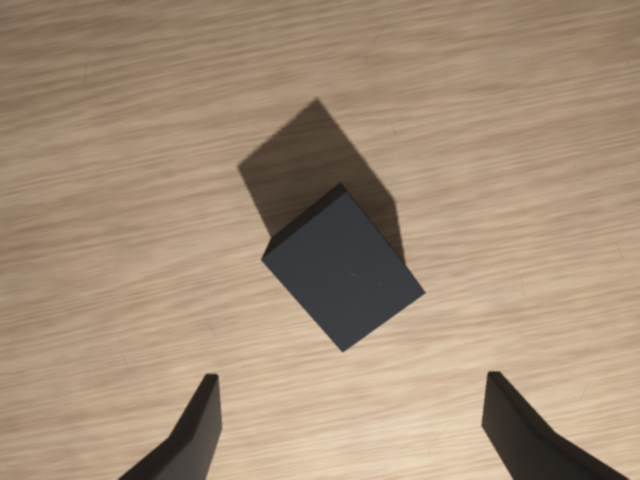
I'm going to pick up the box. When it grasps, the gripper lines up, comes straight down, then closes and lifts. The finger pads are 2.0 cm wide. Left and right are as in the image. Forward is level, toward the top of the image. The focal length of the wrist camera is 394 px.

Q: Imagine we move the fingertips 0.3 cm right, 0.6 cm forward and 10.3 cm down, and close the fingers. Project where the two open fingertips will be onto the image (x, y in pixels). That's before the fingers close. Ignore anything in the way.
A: (269, 272) and (413, 271)

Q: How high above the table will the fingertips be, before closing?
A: 4.0 cm

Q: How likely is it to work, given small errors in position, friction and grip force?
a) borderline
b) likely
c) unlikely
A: c

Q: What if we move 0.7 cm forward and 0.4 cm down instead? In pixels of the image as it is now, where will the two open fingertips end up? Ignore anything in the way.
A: (222, 375) and (480, 372)

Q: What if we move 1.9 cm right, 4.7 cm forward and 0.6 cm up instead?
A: (279, 257) and (585, 256)
